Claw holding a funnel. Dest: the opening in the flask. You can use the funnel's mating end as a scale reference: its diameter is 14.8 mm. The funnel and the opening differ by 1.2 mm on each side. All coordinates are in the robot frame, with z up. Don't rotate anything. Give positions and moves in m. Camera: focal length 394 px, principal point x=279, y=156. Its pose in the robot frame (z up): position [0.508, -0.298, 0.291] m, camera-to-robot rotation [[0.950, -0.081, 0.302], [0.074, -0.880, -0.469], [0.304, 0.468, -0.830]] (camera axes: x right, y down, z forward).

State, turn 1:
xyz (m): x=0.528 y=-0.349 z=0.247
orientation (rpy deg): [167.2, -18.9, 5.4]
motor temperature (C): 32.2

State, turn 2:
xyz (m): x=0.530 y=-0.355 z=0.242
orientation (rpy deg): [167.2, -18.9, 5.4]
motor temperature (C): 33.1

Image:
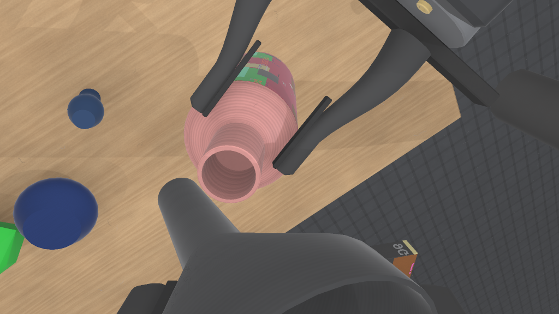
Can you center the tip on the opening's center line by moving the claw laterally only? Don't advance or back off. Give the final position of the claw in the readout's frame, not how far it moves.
x=0.541 y=-0.355 z=0.246
